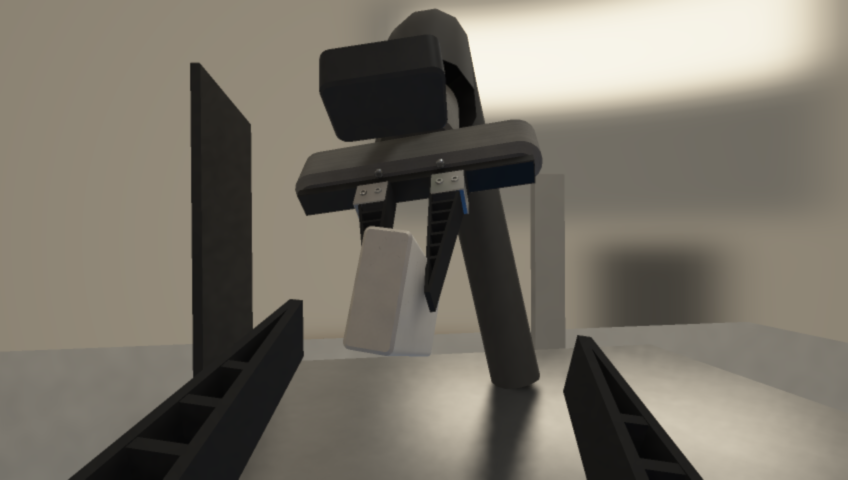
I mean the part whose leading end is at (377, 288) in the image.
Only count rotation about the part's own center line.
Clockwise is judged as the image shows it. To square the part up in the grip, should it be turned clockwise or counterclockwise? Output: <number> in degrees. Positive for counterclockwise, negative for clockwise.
14
